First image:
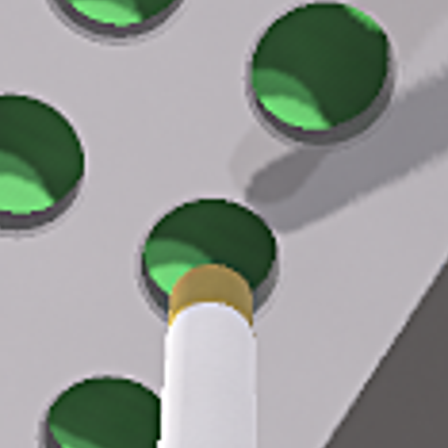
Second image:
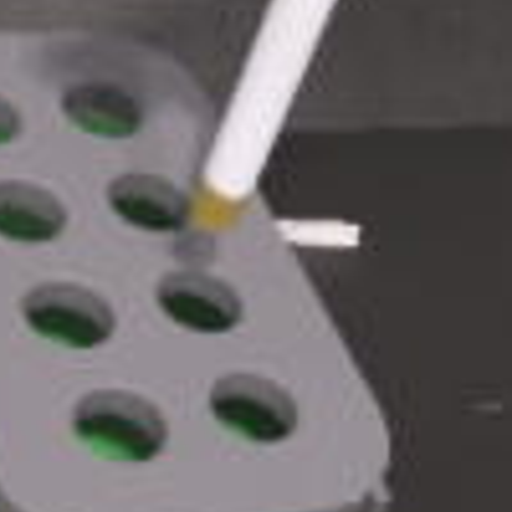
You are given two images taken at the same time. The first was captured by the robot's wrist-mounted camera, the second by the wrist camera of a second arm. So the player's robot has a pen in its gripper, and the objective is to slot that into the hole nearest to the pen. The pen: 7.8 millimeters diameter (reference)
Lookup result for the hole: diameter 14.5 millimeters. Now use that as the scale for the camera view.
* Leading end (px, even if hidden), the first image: [211, 297]
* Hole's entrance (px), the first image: [210, 266]
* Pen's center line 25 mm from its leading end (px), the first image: [208, 429]
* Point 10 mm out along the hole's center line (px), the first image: [212, 303]
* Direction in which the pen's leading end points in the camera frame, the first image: [0.04, -0.47, 0.88]
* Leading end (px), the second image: [211, 219]
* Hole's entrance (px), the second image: [200, 297]
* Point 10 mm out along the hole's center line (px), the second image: [216, 253]
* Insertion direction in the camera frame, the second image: [-0.29, 0.57, 0.77]
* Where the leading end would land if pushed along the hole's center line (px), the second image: [186, 287]
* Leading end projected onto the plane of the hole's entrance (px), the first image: [208, 241]
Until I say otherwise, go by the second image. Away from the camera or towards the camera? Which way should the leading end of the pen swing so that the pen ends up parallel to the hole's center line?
Towards
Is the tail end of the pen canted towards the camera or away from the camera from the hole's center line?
Towards
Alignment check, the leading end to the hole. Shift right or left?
Right
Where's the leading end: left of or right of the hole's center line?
Left
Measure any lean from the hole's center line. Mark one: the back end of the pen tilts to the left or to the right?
right
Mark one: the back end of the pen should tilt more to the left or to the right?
left
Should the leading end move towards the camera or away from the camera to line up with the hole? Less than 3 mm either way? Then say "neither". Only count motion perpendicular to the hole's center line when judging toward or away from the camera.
neither
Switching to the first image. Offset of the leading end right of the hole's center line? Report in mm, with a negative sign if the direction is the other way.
-0.1
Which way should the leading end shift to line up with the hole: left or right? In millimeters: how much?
Right, 0.1 mm
